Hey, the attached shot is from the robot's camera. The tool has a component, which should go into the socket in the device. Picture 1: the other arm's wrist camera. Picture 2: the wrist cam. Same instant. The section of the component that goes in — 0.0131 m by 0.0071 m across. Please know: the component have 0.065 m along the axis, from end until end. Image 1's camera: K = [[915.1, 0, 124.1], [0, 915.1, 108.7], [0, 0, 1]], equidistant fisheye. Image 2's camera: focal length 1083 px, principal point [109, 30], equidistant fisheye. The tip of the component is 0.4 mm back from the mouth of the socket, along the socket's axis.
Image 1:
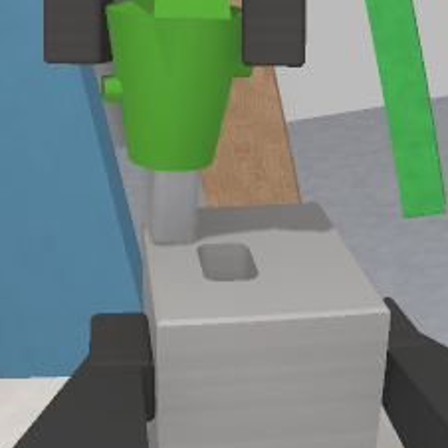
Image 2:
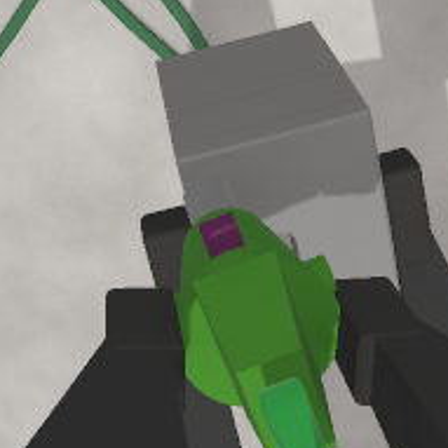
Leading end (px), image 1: [167, 228]
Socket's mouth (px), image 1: [226, 261]
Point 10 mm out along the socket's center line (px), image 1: [227, 197]
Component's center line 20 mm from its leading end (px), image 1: [172, 105]
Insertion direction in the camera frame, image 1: [0.03, 0.97, 0.24]
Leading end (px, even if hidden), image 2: [214, 215]
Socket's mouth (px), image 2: [277, 271]
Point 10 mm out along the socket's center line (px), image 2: [288, 304]
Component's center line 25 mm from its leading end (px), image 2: [245, 296]
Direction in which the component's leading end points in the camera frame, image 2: [-0.08, -0.29, 0.95]
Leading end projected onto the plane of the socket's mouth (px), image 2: [214, 214]
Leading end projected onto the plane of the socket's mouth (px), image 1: [167, 230]
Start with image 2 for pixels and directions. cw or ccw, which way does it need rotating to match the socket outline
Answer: cw
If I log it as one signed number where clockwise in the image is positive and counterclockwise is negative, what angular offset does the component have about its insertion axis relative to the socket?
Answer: -6°
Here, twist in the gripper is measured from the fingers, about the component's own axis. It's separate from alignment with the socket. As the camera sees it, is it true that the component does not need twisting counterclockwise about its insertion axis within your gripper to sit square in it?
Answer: Yes
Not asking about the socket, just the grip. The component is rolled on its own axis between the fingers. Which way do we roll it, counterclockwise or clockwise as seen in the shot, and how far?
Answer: Clockwise, 20°
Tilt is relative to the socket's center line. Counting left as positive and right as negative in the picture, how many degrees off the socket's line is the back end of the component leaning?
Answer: -3°
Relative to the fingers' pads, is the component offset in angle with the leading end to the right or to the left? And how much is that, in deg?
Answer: 3° left
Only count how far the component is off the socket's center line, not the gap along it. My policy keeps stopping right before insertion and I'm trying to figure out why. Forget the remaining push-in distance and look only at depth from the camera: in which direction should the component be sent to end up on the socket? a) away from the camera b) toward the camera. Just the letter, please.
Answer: a
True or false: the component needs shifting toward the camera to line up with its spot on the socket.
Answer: False
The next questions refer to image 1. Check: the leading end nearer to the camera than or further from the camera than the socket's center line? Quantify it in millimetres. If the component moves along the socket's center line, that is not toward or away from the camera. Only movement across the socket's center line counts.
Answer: 12.4 mm further
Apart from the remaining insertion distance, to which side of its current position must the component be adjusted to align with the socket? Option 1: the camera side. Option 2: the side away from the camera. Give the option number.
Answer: 1
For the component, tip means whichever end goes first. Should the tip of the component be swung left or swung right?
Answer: It should be swung right.
